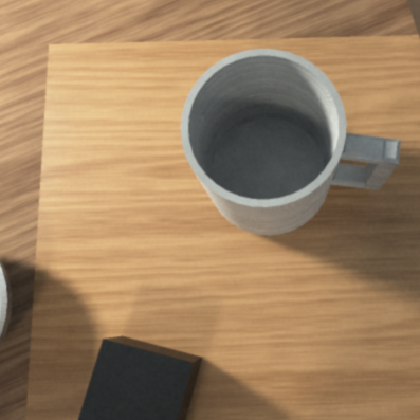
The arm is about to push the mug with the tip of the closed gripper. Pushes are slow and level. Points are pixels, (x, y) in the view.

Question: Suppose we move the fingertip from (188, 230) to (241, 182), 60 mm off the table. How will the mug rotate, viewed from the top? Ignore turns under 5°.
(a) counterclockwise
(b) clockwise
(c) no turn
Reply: c
